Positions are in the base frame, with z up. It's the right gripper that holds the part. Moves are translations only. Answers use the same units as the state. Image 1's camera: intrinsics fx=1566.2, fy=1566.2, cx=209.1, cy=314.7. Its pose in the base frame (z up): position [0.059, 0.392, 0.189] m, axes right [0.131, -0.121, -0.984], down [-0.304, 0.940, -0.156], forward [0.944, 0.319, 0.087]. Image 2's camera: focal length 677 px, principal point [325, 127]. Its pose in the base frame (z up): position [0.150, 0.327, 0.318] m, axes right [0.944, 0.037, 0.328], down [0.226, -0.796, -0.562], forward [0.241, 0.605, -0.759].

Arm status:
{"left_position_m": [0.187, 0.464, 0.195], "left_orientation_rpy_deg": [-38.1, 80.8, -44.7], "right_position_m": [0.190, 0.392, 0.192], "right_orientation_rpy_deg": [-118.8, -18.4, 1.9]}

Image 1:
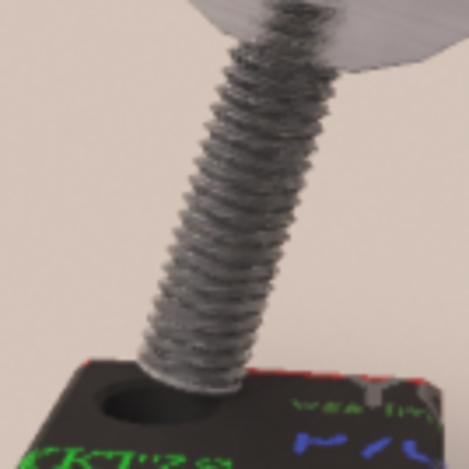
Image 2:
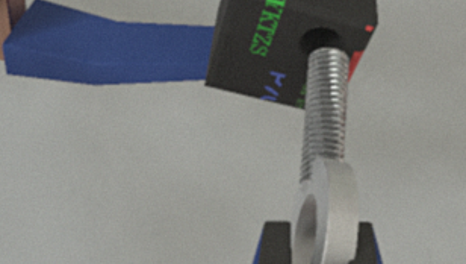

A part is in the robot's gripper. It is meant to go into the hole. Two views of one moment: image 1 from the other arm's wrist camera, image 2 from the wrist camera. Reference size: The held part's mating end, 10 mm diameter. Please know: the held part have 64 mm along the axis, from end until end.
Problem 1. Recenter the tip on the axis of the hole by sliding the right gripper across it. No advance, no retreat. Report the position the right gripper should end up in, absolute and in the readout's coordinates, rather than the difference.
[0.187, 0.392, 0.194]
